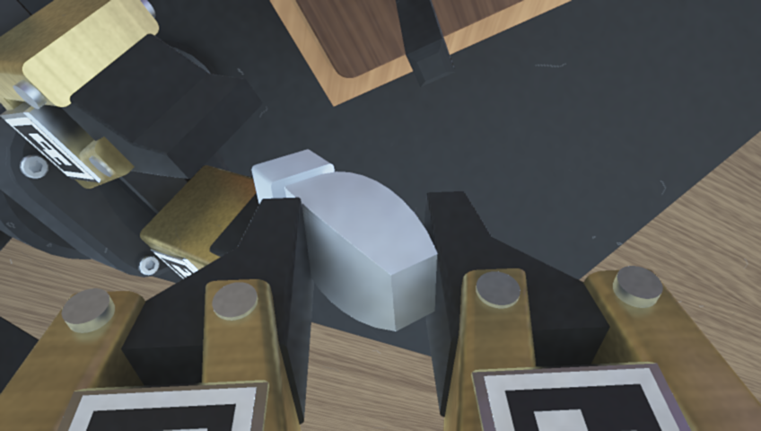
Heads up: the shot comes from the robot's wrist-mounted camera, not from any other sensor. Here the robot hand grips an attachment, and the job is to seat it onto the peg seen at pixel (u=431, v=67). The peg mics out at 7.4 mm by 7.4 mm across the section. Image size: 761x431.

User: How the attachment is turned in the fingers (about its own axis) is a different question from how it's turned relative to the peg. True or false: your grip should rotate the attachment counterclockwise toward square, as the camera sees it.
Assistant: False

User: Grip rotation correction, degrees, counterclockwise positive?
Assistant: -4.0°

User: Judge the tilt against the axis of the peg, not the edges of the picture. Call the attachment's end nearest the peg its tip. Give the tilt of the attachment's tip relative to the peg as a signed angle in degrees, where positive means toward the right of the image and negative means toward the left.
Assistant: -30.4°

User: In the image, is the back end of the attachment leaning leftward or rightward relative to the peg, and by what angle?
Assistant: Rightward, 30.4°

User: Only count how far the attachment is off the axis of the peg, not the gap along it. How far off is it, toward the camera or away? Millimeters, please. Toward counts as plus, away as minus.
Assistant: -15 mm

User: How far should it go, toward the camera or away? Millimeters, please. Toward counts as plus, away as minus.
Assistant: +15 mm

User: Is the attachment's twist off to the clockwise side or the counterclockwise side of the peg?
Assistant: clockwise

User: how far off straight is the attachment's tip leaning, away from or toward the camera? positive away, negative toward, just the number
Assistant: +15.1°

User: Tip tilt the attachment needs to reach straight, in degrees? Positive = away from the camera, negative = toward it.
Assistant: -15.1°

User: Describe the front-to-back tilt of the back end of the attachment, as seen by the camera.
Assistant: Leaning toward the camera

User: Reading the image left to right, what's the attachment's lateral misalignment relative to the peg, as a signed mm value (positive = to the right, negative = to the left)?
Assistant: -28 mm

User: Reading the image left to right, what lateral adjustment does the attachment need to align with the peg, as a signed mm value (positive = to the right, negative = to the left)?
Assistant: +28 mm
